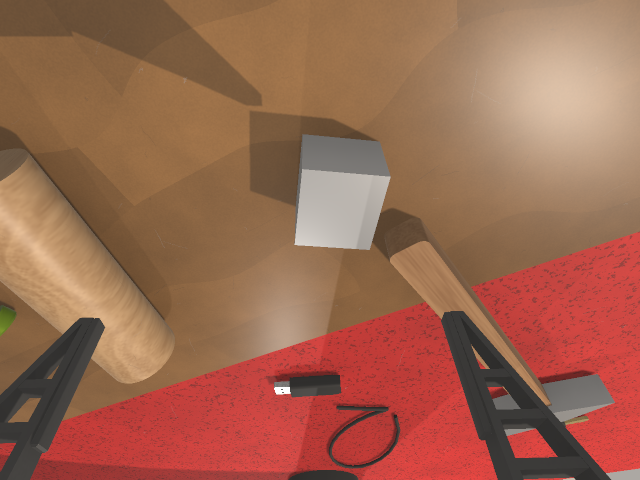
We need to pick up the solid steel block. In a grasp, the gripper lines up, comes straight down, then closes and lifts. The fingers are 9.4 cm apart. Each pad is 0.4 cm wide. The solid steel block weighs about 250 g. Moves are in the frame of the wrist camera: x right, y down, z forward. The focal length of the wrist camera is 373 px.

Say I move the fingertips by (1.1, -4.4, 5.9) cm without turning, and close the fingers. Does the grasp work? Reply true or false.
true

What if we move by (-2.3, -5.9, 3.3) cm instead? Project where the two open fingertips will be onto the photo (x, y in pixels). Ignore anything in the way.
(93, 140) and (351, 139)

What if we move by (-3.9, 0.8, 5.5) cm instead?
(87, 312) and (309, 308)
